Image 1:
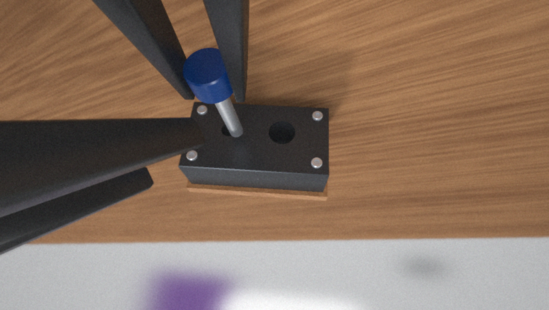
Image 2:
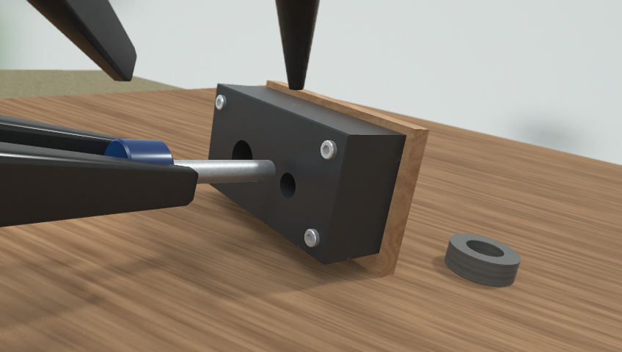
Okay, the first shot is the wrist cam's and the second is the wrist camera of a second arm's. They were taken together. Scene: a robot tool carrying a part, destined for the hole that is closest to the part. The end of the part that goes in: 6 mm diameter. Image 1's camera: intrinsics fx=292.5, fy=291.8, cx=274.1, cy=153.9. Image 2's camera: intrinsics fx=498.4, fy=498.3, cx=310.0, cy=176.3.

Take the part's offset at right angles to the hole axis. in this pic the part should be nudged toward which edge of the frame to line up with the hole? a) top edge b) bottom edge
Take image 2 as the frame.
b

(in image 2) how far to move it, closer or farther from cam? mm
closer, 3.2 mm

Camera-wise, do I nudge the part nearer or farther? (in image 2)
nearer

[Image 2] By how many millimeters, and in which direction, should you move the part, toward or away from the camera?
3.2 mm toward the camera

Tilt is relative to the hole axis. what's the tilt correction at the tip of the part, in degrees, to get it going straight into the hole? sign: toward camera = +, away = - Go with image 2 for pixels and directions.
+5°

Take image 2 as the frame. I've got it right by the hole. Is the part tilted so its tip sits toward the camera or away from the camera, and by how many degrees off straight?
Tip away from the camera, 5°
